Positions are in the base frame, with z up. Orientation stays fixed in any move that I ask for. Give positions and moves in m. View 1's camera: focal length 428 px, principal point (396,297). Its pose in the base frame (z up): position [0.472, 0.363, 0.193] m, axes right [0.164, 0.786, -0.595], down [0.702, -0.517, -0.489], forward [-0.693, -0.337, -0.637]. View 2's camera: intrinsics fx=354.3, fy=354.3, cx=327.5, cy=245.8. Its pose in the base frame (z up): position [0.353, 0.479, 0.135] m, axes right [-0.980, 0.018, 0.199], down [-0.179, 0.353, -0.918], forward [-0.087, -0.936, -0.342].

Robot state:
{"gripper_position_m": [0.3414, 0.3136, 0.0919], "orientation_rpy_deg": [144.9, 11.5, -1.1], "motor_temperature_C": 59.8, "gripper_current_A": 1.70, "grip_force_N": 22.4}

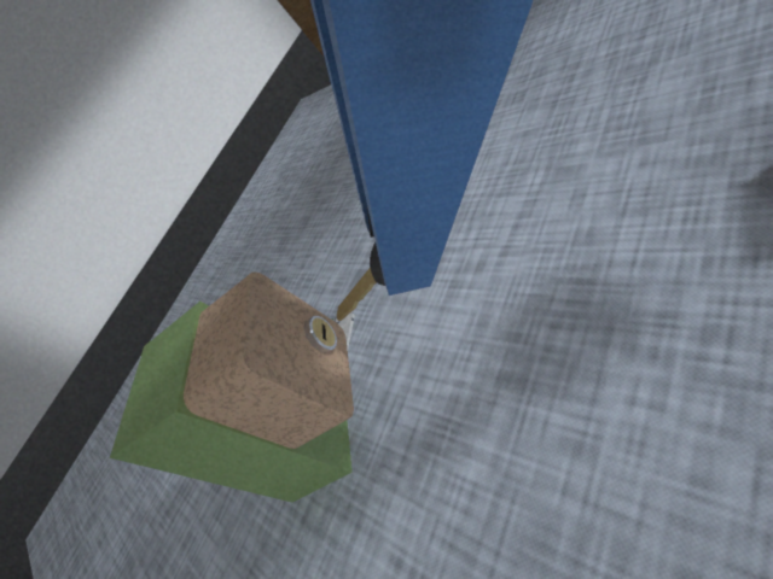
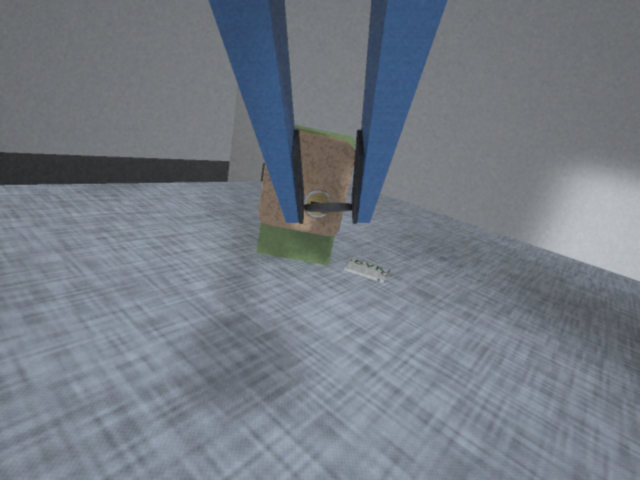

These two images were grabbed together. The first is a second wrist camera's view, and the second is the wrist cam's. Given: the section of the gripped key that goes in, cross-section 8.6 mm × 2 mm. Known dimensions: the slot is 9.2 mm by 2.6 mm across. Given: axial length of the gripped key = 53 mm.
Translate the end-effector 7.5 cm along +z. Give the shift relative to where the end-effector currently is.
[0.0000, 0.0000, 0.0750]
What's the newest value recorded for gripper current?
1.70 A
